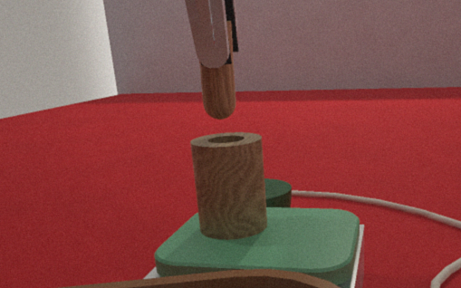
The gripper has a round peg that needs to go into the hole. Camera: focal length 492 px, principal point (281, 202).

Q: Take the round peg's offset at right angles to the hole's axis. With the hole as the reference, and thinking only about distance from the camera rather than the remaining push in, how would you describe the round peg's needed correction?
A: Closer to the camera

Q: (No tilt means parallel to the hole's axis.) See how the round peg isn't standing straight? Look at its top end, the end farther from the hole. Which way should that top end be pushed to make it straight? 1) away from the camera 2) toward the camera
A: 1

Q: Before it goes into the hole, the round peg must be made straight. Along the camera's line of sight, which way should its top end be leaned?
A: Away from the camera

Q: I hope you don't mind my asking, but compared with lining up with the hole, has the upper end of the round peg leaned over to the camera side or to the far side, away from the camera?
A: Camera side

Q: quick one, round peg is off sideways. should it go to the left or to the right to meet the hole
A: to the right
